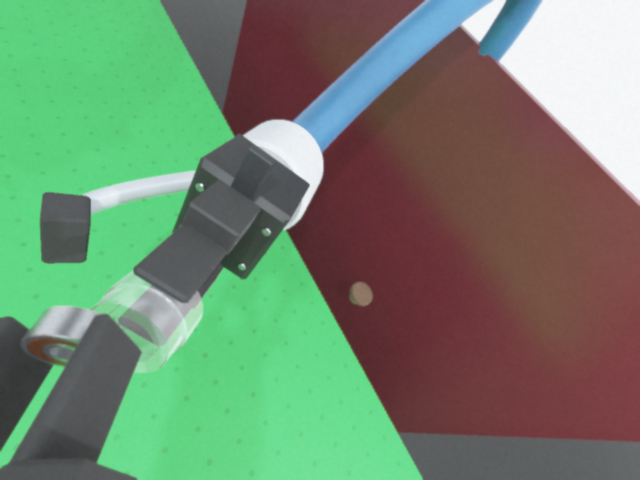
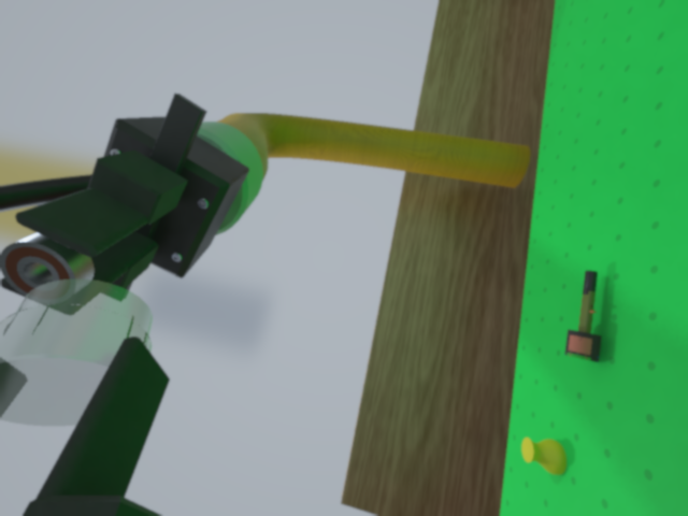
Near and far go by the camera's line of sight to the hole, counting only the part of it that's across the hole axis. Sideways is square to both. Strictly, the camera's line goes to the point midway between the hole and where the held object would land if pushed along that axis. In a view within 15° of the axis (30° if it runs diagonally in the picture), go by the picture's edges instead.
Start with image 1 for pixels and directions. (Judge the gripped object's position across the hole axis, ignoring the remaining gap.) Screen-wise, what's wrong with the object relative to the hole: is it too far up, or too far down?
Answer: It's too far up on the screen.

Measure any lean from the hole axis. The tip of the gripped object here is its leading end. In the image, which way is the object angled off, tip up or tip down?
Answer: Tip up

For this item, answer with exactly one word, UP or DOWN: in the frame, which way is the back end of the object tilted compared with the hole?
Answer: DOWN

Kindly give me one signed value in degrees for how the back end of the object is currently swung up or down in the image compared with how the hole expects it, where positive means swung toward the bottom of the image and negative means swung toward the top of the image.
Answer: +19.5°

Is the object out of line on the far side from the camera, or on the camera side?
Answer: On the camera side, 11 mm.

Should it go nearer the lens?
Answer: No

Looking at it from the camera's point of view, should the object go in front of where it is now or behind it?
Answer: behind
